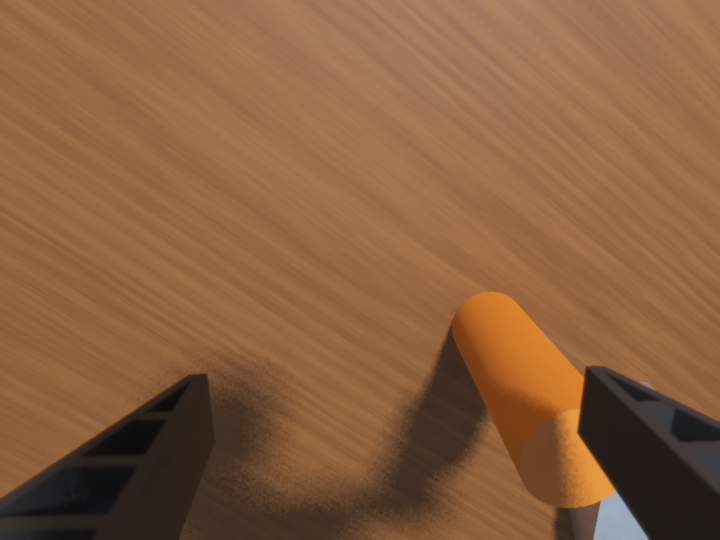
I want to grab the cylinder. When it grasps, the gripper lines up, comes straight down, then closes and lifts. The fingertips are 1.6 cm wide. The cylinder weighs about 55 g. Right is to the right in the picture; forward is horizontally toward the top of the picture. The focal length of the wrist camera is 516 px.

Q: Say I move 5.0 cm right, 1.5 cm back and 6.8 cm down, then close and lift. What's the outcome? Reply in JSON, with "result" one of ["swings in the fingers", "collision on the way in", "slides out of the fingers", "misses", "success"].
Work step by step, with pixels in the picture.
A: Open fingertips: [409, 334] and [630, 329]
Their height above the table: 3.4 cm
Way in: clear.
The fingers overlap it by 5.2 cm from their tips.
Width at the pads: 2.9 cm
Once gripped, the pads press on it about 15° from head-on.
Weight: about 55 g
Center of mass: [521, 376], 1.1 cm horizontally from the middle of where it's gripped
The pads can hold that.
Answer: {"result": "success"}

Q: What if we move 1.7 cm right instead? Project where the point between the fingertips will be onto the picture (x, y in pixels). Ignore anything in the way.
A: [479, 402]

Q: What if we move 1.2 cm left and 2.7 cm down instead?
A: [339, 347]
